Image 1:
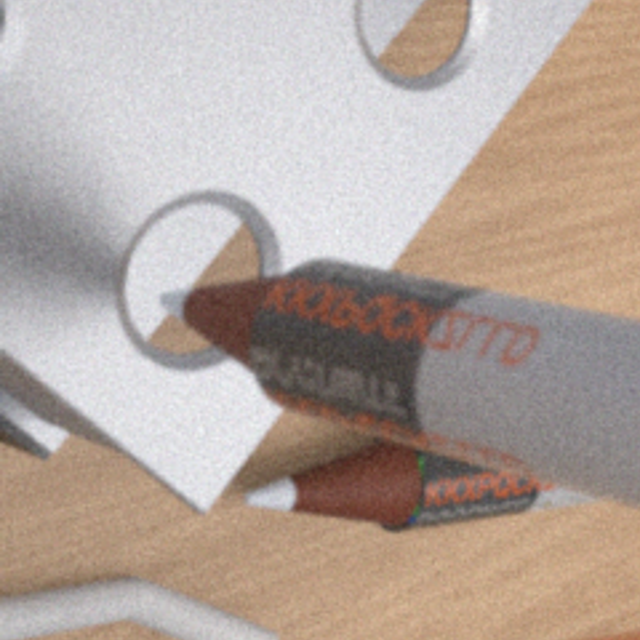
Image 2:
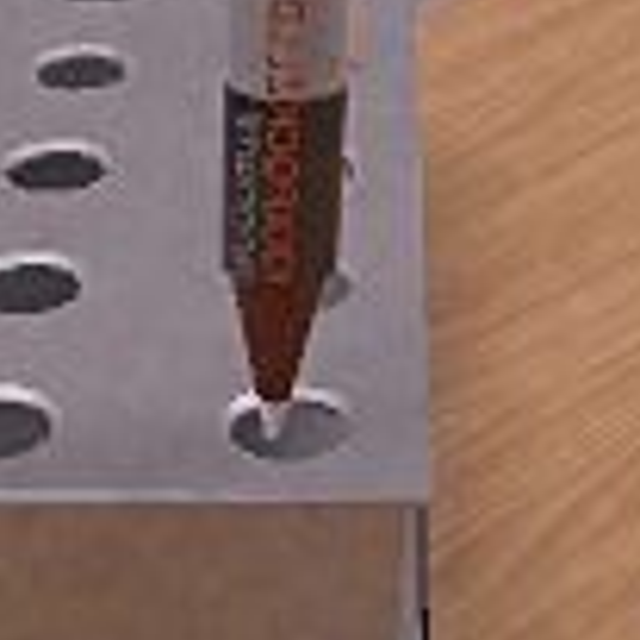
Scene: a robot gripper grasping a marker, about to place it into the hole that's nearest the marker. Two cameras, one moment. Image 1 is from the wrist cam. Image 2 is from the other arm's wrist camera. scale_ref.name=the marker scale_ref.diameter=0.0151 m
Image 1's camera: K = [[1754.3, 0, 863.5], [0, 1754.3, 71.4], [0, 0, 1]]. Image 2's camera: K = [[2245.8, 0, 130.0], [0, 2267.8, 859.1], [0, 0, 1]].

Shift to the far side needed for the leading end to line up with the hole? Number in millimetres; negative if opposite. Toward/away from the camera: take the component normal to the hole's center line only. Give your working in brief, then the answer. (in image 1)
Image 1: leading end at [164, 299], hole at [202, 280]
Image 2: leading end at [272, 437], hole at [289, 423]
Let g be the gap along the axis, d the offset away from image 1's camera, and s the offset downward in image 1
s ≈ 2.9 mm
In image 1 it looks -2.9 mm out along the axis: 0.55 g + 0.84 d - 0.01 s = -2.9
In image 2 it looks -1.9 mm out along the axis: 0.86 g + 0.18 d - 0.47 s = -1.9
Solving: g = 0.1 mm, d = -3.5 mm
Final answer: 3.5
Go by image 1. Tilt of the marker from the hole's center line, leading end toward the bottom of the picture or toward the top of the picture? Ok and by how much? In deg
Down, 2°
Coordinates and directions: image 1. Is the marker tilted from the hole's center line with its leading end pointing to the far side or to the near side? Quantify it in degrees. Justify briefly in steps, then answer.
If it were straight, the marker would be seen about 32° from end-on
It's seen about 35° from end-on
Its back end leans 35 - 32 = 3° to the far side, so its leading end points to the near side
Final answer: Near side, 3°
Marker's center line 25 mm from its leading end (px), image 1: [318, 336]
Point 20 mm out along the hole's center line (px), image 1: [313, 310]
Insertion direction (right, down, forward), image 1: [-0.79, -0.08, 0.61]
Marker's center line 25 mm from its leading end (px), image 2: [279, 257]
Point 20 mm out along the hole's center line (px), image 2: [289, 284]
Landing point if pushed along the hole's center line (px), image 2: [272, 439]
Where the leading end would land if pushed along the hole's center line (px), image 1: [163, 299]
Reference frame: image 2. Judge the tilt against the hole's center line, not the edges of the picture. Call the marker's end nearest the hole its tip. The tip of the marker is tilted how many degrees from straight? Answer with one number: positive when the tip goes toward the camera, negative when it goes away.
+3°
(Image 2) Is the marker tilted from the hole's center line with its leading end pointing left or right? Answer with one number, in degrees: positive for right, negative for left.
-2
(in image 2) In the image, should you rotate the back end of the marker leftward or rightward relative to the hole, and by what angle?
Leftward, 2°
